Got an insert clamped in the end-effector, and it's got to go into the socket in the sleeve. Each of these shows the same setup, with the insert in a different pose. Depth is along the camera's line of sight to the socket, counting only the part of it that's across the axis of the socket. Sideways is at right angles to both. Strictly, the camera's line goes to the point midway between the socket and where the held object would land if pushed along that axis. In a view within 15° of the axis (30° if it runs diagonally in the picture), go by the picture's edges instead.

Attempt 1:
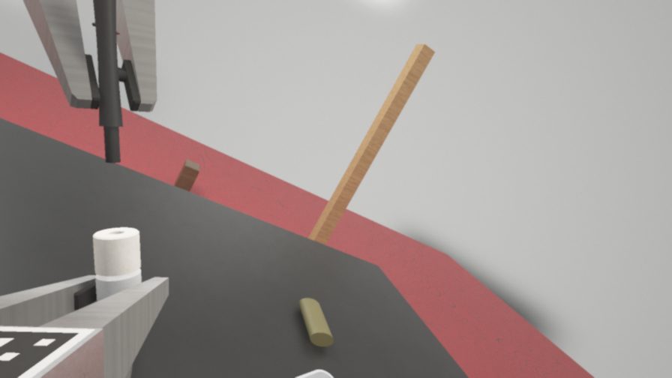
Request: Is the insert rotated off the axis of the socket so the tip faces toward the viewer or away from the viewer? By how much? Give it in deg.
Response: 0.0°
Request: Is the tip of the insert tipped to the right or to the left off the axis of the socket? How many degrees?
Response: 0.1° left
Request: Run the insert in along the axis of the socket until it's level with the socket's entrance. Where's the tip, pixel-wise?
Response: (116, 232)
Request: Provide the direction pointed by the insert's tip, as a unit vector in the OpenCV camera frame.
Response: [-0.04, 0.99, 0.15]

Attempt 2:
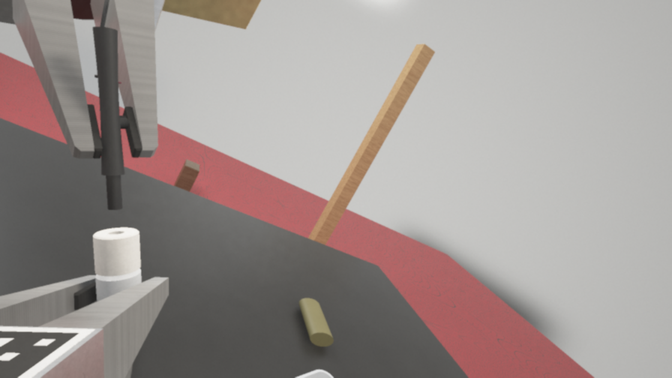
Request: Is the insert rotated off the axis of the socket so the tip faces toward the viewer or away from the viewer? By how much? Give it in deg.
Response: 0.0°
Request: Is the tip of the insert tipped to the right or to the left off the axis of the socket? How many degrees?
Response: 0.0°
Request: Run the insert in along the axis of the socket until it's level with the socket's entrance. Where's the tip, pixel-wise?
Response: (116, 232)
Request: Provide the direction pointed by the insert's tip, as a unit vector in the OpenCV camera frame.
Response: [-0.04, 0.99, 0.15]

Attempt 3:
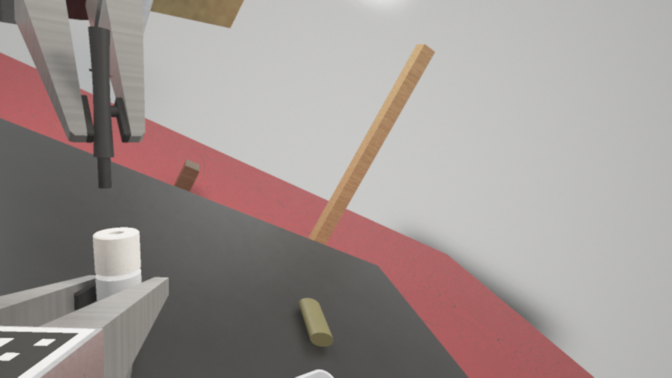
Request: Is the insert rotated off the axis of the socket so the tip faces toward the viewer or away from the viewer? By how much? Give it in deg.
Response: 0.2° toward
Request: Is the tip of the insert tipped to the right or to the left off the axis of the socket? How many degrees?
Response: 1.0° left
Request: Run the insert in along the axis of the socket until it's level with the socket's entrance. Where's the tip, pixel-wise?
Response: (107, 219)
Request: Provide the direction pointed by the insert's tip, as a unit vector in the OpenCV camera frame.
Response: [-0.05, 0.99, 0.14]

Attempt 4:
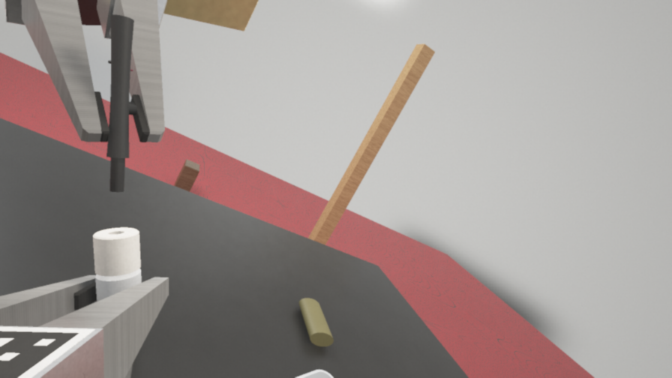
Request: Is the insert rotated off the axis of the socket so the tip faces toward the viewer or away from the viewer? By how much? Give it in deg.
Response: 0.7° toward
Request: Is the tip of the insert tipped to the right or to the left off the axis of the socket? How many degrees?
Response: 4.2° left
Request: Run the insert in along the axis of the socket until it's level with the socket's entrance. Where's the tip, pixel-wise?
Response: (119, 229)
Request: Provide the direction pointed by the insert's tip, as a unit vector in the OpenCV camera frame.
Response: [-0.09, 0.99, 0.11]
